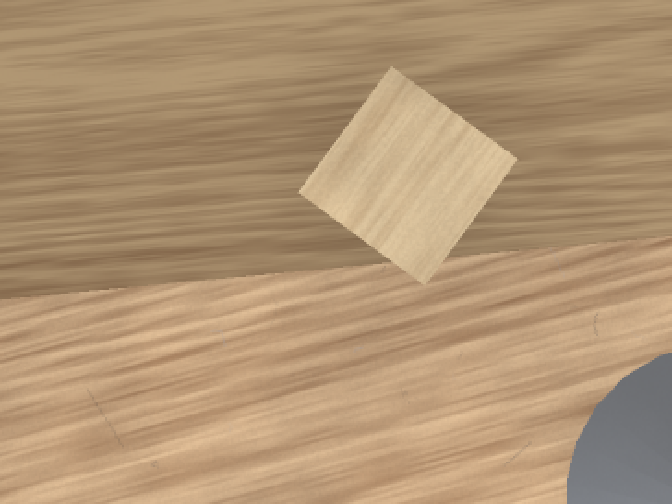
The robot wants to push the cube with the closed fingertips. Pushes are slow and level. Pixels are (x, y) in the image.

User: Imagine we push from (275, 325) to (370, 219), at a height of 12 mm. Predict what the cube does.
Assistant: It slides along with almost no turn.
